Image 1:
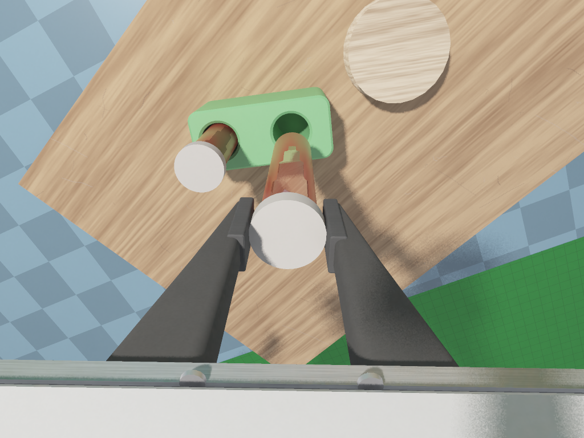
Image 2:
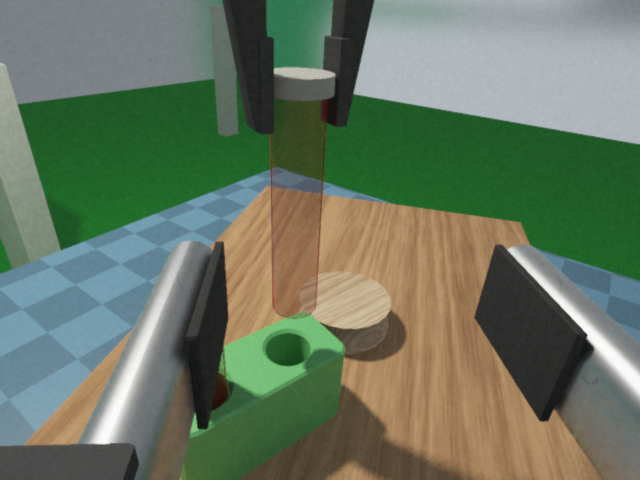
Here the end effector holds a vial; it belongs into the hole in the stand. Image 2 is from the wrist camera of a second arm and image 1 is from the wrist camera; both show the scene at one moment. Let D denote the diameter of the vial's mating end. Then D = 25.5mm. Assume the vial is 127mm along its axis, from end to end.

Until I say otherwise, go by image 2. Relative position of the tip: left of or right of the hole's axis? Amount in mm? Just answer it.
3 mm right
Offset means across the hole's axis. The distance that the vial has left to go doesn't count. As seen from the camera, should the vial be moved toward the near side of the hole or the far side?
far
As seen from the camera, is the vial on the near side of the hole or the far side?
near
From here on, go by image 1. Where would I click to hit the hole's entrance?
[291, 132]
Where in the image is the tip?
[292, 150]
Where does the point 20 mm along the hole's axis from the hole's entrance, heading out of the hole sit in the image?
[291, 138]
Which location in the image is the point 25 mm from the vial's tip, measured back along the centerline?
[291, 161]
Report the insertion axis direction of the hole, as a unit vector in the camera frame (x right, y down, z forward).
[0.01, -0.42, 0.91]
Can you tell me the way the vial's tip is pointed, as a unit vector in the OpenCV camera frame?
[0.02, -0.43, 0.90]
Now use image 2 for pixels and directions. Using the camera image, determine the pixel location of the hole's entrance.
[288, 346]
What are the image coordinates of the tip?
[294, 305]
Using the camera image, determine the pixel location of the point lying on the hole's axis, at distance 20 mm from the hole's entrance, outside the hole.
[288, 322]
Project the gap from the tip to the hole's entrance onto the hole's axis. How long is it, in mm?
36 mm
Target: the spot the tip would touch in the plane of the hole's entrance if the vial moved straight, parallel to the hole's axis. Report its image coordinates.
[293, 350]
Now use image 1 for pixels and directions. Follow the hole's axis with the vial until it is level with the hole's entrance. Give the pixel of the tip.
[292, 138]
